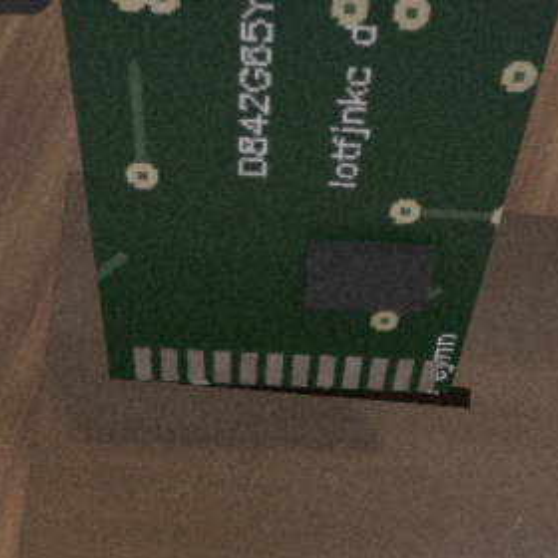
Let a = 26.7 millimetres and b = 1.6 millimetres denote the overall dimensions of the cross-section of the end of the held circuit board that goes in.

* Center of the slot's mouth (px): (326, 386)
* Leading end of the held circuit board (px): (281, 380)
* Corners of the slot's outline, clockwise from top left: (180, 363), (470, 387), (470, 408), (178, 384)
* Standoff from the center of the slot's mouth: 13.6 mm
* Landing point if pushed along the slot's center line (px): (274, 446)
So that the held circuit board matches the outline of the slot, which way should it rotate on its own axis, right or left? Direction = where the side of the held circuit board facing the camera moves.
Left
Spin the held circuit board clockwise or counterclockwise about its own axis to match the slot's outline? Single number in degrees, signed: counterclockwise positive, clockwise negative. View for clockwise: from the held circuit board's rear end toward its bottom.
-3
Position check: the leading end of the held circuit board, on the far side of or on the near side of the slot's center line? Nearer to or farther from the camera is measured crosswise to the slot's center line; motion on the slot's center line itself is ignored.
Near side
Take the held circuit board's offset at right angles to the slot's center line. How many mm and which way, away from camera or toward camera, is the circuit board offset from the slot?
6.7 mm toward the camera.
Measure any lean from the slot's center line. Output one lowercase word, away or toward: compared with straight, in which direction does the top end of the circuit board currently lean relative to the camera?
away
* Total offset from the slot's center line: 7.8 mm
